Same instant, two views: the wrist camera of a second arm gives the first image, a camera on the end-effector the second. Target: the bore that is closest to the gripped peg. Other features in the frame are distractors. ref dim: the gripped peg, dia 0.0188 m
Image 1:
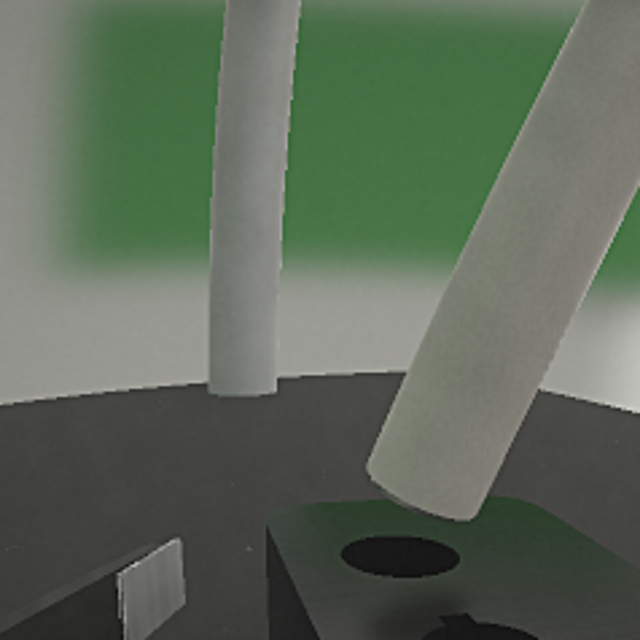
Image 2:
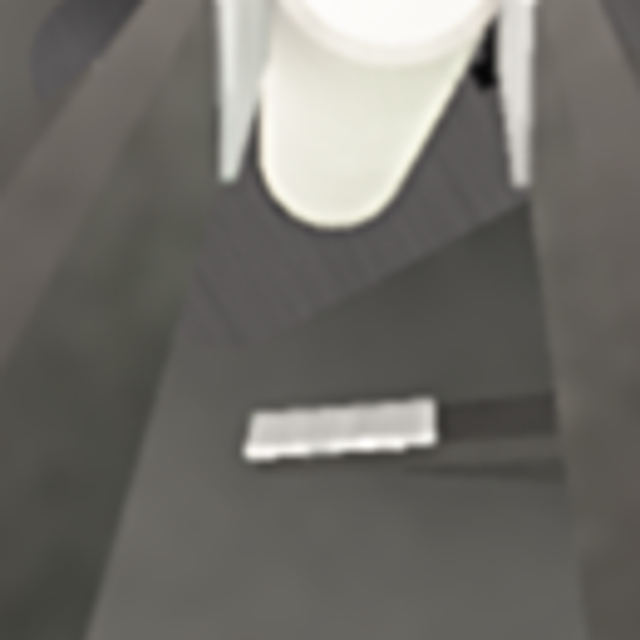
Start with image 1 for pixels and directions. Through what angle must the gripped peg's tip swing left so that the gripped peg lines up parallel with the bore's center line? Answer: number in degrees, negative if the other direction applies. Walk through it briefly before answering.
Tip at (418, 496)
50 mm back along its center line: (559, 200)
If it were straight, that would be at (437, 170)
The difference has a component of 121.4 px right
At about 6.9 px/mm, that's 121.4 / 6.9 = 17.6 mm
Its tail end leans asin(17.6 / 50) = 21° that way, so its tip points left
=> -21
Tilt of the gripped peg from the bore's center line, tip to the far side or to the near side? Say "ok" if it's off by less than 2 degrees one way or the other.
far side
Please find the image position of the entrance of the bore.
(400, 555)
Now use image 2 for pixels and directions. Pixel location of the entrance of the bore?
(327, 159)
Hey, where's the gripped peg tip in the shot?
(332, 157)
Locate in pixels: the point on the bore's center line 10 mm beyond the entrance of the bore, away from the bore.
(330, 174)
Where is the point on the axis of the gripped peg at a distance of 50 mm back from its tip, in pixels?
(353, 80)
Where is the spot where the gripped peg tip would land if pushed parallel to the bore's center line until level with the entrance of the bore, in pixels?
(329, 142)
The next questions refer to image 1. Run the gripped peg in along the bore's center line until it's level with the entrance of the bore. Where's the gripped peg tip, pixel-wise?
(415, 557)
